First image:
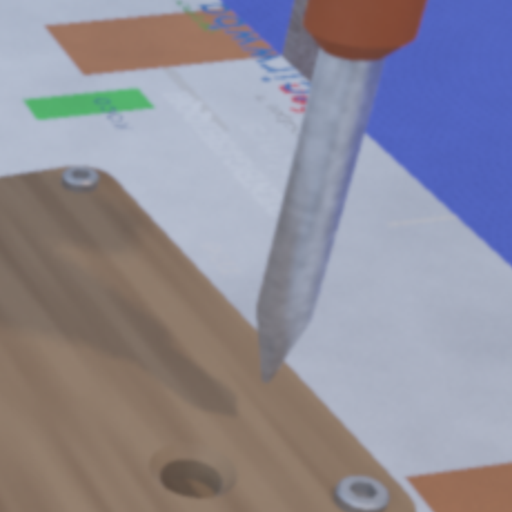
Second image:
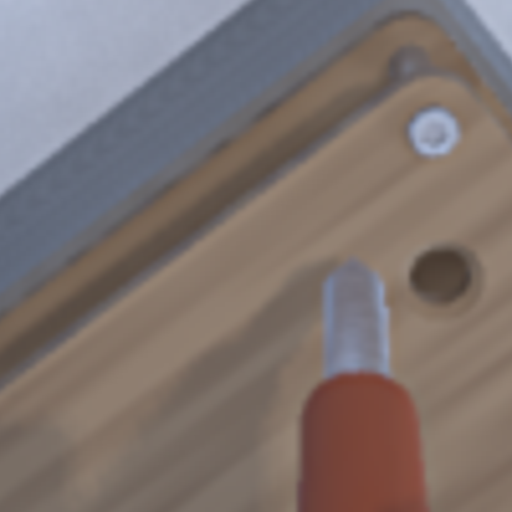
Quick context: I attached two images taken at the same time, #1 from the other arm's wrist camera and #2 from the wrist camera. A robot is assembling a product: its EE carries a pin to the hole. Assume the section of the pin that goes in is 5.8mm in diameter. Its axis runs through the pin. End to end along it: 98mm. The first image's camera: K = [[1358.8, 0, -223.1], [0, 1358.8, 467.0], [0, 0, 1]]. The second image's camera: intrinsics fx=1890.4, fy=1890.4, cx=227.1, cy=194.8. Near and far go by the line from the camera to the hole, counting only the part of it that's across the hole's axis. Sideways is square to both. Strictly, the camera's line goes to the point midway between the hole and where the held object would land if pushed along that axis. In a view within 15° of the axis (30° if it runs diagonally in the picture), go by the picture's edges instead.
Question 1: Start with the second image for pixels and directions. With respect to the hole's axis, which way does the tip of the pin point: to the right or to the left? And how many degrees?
right, 3°
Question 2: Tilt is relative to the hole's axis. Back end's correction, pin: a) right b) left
a
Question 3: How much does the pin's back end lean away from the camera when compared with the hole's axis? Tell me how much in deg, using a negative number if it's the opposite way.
-1
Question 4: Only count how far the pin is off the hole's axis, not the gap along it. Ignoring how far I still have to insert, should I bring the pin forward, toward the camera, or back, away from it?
I should bring it back.
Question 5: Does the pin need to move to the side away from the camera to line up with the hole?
Yes
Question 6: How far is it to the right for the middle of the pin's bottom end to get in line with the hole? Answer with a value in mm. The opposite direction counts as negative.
8.4
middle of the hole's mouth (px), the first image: x=193, y=469
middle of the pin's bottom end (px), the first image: x=266, y=380
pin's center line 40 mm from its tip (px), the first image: x=363, y=12
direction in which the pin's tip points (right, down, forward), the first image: [0.00, 0.79, 0.62]
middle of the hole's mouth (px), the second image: x=441, y=281
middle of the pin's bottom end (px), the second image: x=352, y=260
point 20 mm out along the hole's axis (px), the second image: x=463, y=357
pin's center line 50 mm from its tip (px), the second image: x=362, y=488
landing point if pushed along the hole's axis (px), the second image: x=349, y=239
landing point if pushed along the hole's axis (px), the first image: x=254, y=427
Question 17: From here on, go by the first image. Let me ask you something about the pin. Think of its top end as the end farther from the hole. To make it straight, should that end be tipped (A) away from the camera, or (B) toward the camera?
B
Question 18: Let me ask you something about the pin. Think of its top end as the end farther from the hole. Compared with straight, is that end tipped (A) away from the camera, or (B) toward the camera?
A
